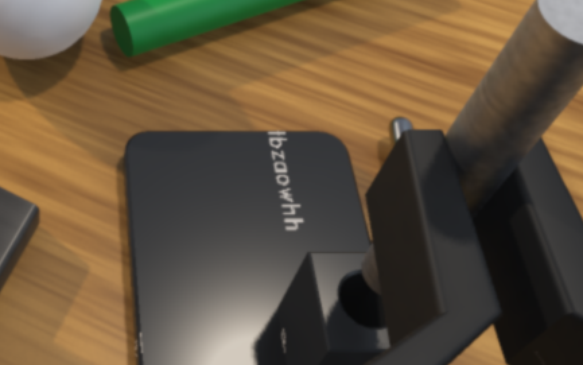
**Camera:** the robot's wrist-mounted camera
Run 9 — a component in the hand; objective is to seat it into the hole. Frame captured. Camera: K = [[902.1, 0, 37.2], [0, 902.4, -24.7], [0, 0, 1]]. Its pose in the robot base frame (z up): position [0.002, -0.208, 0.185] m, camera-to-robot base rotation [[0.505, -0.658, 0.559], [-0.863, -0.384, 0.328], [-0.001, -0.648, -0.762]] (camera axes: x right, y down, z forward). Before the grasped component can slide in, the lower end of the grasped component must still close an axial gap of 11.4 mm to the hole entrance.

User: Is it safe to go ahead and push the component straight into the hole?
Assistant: Yes. It's lined up and straight, so guide it straight in.
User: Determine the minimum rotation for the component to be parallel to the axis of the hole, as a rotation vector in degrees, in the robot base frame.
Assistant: [0, 0, 0]
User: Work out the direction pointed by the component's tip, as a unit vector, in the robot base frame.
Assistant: [0.00, 0.00, -1.00]
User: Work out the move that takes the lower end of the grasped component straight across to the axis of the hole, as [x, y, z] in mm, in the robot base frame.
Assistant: [0.0, 0.1, 0.0]
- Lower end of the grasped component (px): x=389, y=272
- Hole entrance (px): x=368, y=299
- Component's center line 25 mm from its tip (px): x=443, y=199
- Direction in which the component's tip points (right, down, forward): [0.00, 0.65, 0.76]
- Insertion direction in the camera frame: [0.00, 0.65, 0.76]
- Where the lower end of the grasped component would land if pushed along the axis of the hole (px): x=369, y=299
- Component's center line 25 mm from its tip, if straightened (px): x=443, y=200
